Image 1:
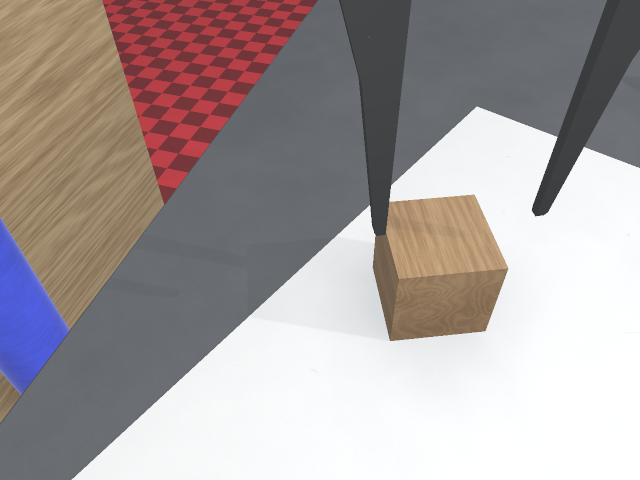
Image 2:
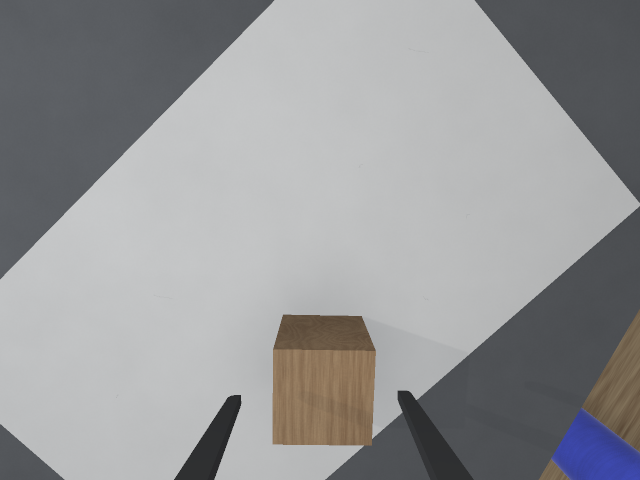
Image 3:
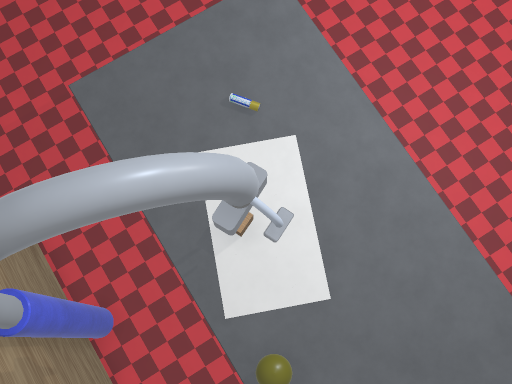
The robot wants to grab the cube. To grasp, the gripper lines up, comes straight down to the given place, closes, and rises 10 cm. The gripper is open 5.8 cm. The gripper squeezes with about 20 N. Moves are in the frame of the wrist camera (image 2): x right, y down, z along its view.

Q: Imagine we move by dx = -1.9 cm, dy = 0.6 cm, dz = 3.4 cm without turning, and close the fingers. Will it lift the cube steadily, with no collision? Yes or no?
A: No

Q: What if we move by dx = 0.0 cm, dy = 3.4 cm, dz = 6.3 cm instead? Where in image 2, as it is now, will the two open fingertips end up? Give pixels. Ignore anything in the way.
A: (267, 406) and (371, 403)

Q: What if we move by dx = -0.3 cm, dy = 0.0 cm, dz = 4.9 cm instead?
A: (258, 353) and (370, 350)

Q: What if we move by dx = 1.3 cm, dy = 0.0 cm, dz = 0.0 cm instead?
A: (277, 399) and (433, 394)

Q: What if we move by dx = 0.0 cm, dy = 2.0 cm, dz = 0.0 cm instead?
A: (241, 452) and (397, 447)
